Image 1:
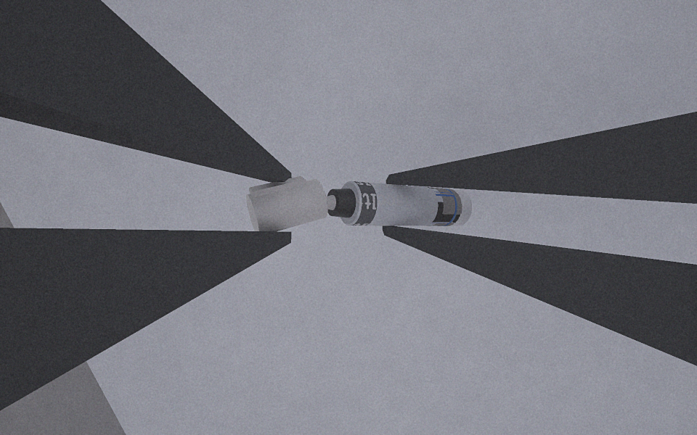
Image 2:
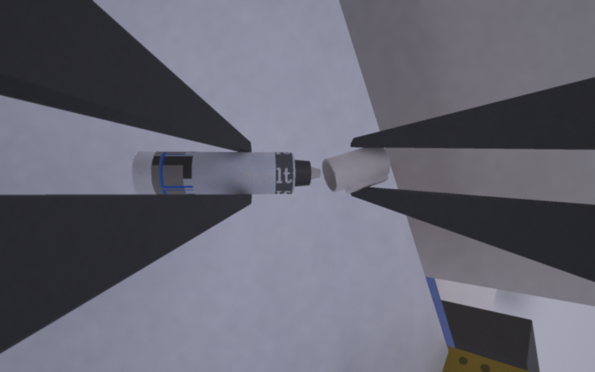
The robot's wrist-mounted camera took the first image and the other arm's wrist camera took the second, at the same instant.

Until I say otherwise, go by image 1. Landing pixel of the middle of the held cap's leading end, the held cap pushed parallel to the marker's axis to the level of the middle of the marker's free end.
(327, 198)
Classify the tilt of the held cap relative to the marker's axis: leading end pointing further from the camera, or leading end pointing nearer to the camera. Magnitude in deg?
Nearer, 7°
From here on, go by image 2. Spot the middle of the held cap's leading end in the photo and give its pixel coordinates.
(329, 176)
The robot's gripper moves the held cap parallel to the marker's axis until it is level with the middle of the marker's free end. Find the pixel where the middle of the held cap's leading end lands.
(322, 176)
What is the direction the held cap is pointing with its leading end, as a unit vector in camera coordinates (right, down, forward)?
[-0.93, 0.29, -0.23]
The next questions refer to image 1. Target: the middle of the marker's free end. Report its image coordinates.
(321, 202)
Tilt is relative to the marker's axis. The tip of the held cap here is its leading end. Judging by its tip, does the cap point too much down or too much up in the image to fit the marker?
up
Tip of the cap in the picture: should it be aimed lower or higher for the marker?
lower
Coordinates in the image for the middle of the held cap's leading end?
(319, 198)
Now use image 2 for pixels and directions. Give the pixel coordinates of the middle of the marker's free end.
(319, 173)
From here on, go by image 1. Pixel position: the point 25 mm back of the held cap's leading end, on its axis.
(263, 213)
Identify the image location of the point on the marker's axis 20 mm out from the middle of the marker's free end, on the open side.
(278, 200)
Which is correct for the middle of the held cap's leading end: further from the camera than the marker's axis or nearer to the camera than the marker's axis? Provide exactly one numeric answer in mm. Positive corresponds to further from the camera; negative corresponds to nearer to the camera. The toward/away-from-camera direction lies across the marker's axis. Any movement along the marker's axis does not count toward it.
-5
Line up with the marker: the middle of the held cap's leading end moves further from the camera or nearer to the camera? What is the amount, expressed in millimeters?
Further, 5 mm
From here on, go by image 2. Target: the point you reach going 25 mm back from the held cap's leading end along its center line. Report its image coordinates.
(373, 162)
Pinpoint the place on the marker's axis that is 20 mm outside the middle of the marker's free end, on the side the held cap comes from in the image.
(357, 173)
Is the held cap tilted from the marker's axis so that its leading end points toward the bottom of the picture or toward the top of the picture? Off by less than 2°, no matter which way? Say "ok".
Down
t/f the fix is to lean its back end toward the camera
true
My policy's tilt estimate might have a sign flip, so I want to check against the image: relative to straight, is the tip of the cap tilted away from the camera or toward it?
The tip is tilted toward the camera.
